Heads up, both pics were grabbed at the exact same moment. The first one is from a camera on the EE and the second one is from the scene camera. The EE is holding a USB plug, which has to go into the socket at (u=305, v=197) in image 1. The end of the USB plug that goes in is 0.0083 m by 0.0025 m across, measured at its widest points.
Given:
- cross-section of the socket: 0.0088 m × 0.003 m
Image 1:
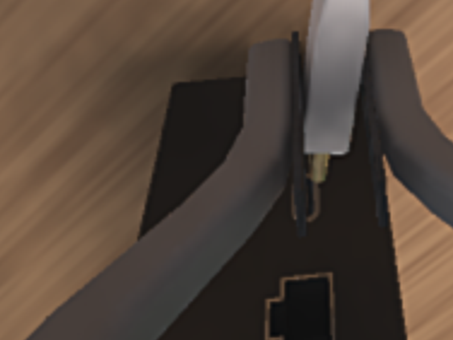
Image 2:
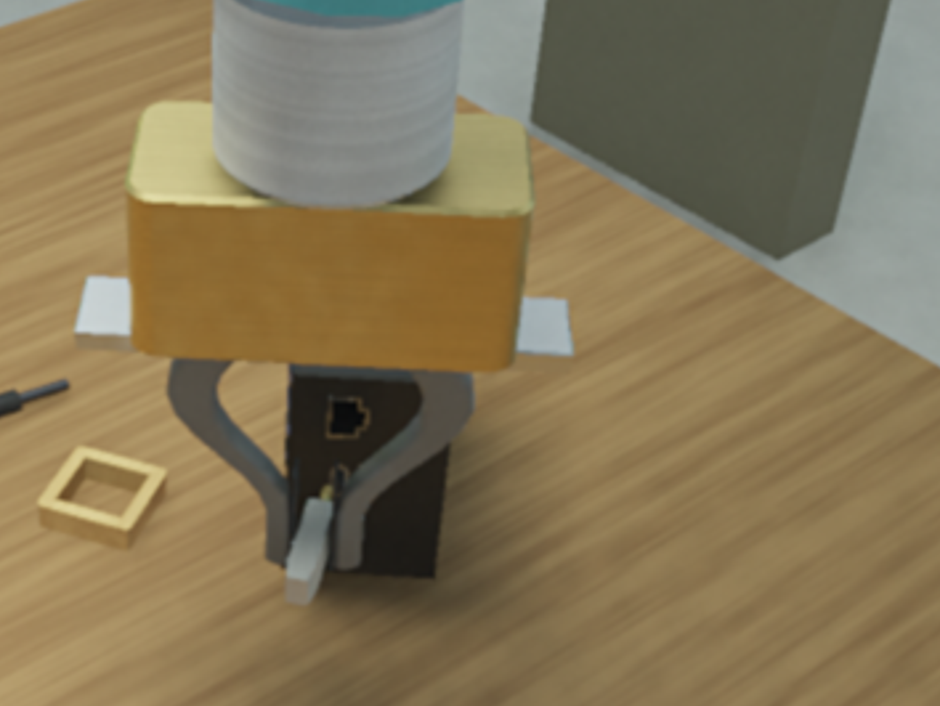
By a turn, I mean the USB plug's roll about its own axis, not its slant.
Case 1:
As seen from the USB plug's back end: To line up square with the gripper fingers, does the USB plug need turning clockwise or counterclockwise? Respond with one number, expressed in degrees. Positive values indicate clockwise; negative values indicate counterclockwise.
0

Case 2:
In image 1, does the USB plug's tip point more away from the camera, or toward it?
away
